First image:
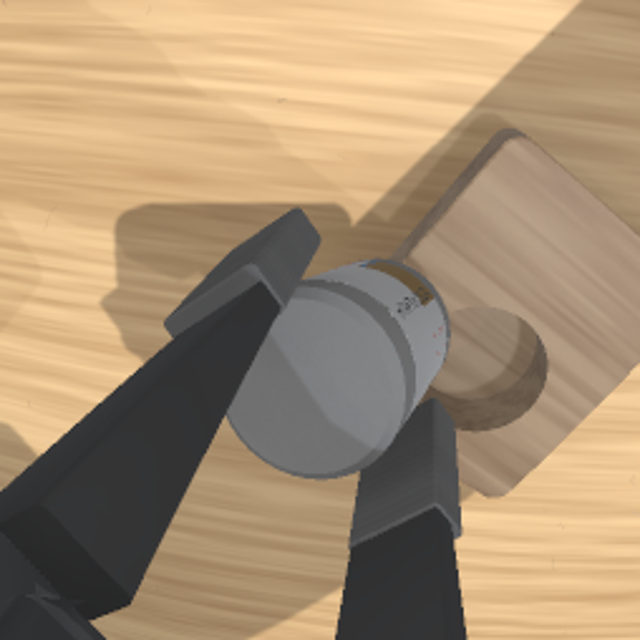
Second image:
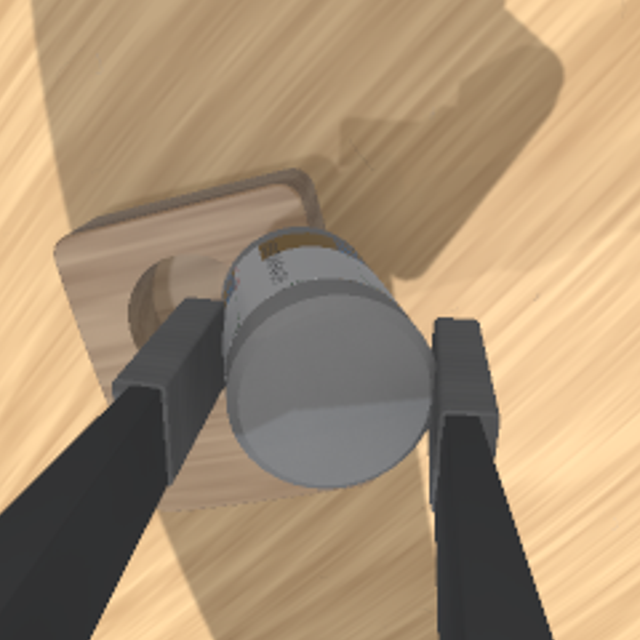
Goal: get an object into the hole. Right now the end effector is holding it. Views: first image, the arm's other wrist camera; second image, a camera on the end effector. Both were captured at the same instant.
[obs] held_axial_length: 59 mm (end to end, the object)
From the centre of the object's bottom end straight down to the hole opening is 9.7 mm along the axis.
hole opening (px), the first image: [478, 371]
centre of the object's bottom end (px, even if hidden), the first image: [380, 329]
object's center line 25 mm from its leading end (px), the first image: [354, 349]
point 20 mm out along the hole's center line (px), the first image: [484, 404]
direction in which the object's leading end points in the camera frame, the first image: [0.20, -0.03, 0.98]
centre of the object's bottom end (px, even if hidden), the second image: [297, 300]
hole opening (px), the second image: [196, 325]
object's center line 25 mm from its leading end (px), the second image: [310, 334]
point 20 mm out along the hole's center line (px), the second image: [174, 354]
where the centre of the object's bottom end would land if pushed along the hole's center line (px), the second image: [303, 287]
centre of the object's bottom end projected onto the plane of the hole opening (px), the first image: [382, 316]

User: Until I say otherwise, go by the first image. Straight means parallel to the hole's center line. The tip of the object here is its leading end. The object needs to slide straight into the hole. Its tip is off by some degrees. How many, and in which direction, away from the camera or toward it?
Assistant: 11 degrees, away from the camera.

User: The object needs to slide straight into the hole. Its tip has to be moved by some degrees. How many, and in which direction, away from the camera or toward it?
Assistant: 11 degrees, toward the camera.

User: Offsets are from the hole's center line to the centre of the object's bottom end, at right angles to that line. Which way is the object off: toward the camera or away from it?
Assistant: Toward the camera, 18 mm.

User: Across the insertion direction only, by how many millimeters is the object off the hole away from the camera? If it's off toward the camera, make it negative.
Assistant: -18 mm

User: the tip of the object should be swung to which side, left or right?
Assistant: left

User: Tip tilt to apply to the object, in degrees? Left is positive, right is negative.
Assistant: +10°

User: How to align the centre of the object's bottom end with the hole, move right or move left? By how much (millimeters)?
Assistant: 27 mm right
